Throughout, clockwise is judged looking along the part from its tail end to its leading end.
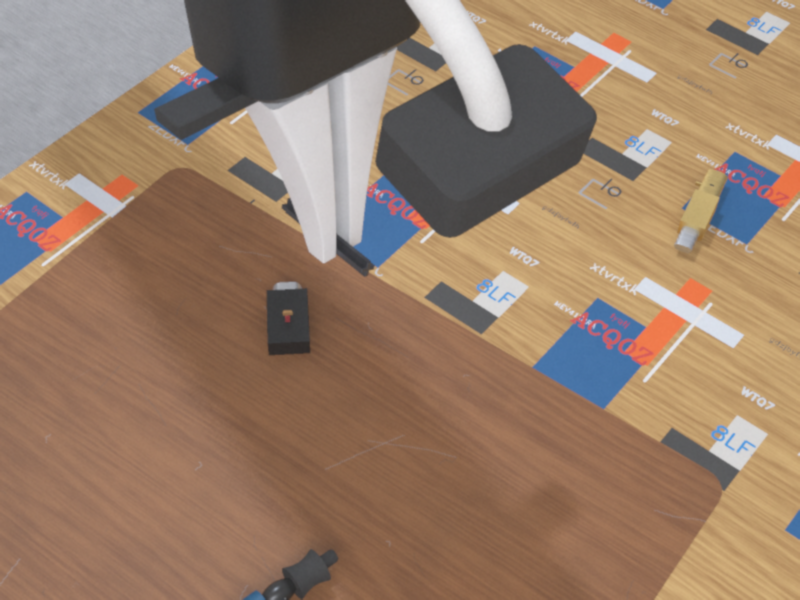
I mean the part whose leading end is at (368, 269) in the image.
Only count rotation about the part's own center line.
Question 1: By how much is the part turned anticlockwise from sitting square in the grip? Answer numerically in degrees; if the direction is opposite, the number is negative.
19
